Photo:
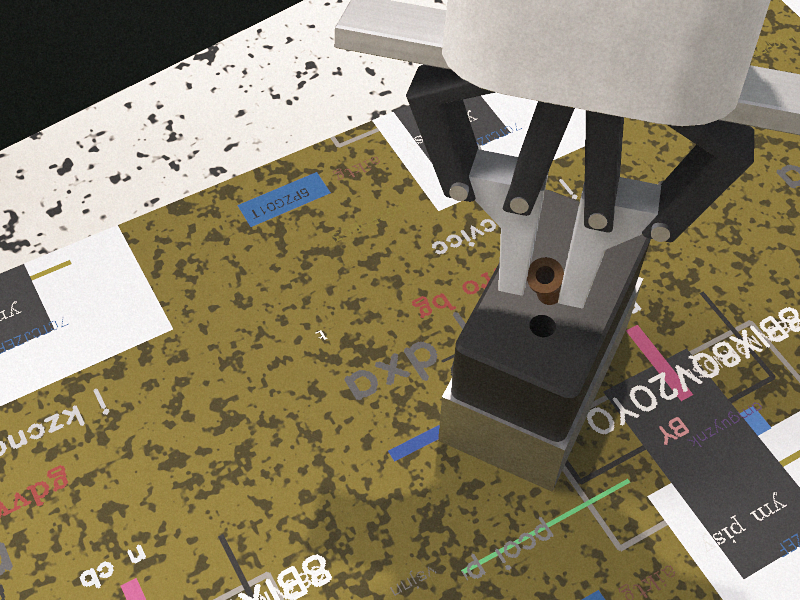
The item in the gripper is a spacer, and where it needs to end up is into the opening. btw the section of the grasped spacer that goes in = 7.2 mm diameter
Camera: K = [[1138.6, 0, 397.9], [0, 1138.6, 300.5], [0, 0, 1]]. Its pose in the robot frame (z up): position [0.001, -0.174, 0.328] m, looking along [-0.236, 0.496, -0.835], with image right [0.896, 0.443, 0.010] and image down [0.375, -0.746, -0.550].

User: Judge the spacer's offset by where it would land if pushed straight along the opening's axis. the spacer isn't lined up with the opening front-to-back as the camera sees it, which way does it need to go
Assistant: forward, toward the camera
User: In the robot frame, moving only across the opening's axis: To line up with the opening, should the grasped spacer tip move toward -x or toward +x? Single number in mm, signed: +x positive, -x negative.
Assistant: 1
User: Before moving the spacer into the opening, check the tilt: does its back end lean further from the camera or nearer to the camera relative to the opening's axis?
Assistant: Nearer
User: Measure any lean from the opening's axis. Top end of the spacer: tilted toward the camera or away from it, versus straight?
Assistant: Toward
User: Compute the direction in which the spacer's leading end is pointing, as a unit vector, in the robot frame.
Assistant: [0.05, 0.37, -0.93]
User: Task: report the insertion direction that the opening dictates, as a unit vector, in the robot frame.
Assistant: [0.00, 0.00, -1.00]
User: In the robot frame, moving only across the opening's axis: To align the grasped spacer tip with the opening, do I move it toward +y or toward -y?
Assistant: -y
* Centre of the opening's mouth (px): [542, 325]
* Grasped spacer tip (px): [549, 292]
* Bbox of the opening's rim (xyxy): [529, 314, 555, 337]
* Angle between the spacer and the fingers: 35 deg
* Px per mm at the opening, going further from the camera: 3.0
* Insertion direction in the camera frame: [-0.01, 0.55, 0.84]
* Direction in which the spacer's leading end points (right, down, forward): [0.20, 0.25, 0.95]
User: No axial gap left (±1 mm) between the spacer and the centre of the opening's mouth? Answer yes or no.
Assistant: No
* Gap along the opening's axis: 13 mm
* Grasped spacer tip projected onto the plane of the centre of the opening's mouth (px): [544, 318]
